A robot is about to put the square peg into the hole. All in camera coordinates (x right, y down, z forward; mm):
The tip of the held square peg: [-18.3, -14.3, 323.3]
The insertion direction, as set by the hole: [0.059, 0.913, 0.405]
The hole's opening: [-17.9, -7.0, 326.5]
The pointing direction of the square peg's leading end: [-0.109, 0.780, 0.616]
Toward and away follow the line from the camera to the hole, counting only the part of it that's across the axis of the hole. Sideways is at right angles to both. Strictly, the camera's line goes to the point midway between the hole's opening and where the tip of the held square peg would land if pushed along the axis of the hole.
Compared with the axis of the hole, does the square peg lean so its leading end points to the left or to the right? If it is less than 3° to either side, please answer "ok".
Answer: Left
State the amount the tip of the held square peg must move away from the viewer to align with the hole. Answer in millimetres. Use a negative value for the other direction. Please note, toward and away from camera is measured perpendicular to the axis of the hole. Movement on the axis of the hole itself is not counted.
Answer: 0.0
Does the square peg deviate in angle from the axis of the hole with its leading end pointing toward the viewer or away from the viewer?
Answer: Away
